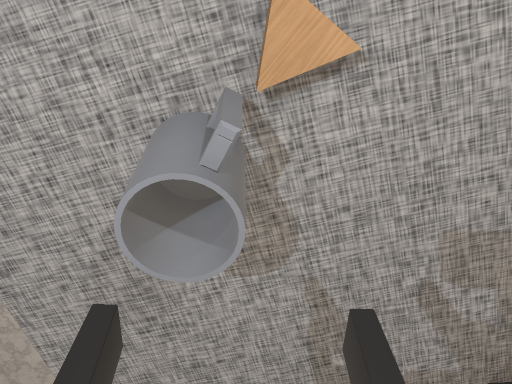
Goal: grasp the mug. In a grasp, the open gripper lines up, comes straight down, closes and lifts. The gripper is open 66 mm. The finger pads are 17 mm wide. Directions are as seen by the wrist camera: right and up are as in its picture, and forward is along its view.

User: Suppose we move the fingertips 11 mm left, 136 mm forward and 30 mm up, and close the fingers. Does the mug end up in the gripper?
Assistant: Yes

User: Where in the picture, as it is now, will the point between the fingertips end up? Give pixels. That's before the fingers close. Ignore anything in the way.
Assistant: [226, 208]

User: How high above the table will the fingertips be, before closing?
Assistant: 72 mm
